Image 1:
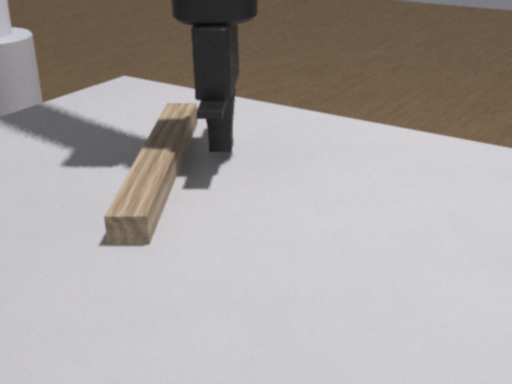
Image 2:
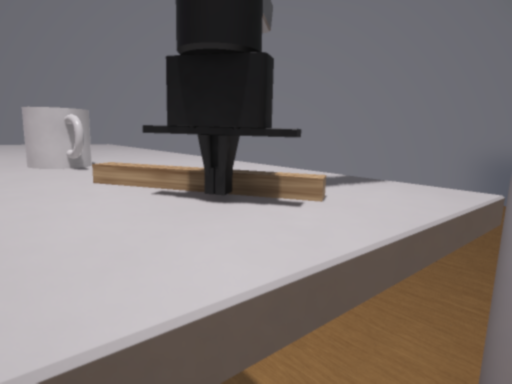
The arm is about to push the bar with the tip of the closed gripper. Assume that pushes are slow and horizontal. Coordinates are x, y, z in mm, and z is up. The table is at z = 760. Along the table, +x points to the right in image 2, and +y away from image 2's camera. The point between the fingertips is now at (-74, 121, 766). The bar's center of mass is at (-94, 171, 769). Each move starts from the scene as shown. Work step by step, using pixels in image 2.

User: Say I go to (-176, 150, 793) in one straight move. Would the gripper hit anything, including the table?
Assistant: Path of the gripper's tip: (218, 192) to (100, 152)
Height above the table: 6 mm to 33 mm
Nothing is in the way.
Answer: No

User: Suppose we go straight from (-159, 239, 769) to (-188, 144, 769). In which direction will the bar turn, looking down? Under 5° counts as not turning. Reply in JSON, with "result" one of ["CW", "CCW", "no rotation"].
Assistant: Center of mass: (202, 179)
Path: (152, 169) to (85, 181)
Looking along the push, its line passes 82 mm right of the center of mass.
Pushing on the right turns it counterclockwise.
Answer: {"result": "CCW"}

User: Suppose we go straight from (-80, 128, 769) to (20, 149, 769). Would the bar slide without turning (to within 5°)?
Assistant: Center of mass: (202, 179)
Path: (212, 188) to (332, 187)
Looking along the push, its line passes 44 mm right of the center of mass.
Pushing on the right turns it counterclockwise.
Answer: No

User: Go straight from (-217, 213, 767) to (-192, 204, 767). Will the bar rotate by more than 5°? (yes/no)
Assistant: Center of mass: (202, 179)
Path: (89, 173) to (109, 174)
Looking along the push, its line passes 2 mm right of the center of mass.
That leaves almost no lever to turn it.
Answer: no

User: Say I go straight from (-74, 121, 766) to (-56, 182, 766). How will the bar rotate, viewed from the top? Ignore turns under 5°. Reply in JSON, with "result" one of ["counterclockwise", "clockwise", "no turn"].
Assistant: Center of mass: (202, 179)
Path: (218, 192) to (244, 181)
Looking along the push, its line passes 33 mm right of the center of mass.
Pushing on the right turns it counterclockwise.
Answer: {"result": "counterclockwise"}

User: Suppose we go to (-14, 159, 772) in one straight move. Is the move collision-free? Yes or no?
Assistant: Path of the gripper's tip: (218, 192) to (291, 180)
Height above the table: 6 mm to 12 mm
After 27 mm, a finger hits the bar at (255, 174).
Answer: No
